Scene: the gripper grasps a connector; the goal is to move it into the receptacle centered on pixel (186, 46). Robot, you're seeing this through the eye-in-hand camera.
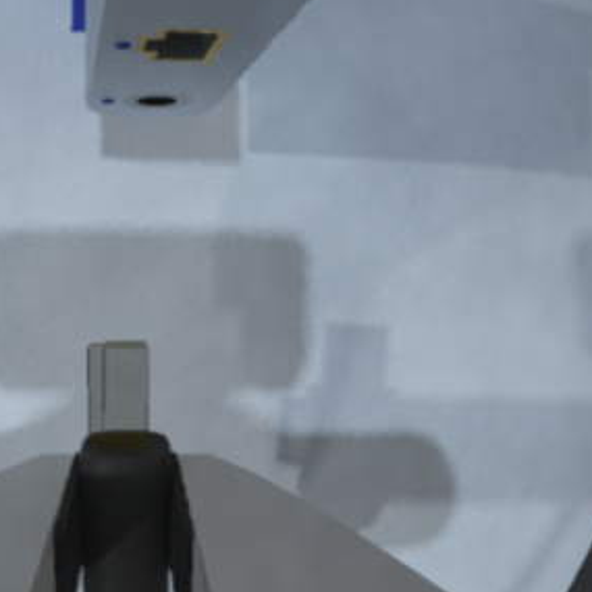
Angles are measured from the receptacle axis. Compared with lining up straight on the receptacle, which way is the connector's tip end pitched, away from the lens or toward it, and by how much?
Toward the lens, 3°

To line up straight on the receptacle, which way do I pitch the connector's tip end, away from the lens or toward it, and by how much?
Away from the lens, 3°

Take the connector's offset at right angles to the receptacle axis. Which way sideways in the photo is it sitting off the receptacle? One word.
left

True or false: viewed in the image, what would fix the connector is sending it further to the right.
True

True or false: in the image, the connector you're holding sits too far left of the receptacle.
True

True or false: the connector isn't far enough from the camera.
False
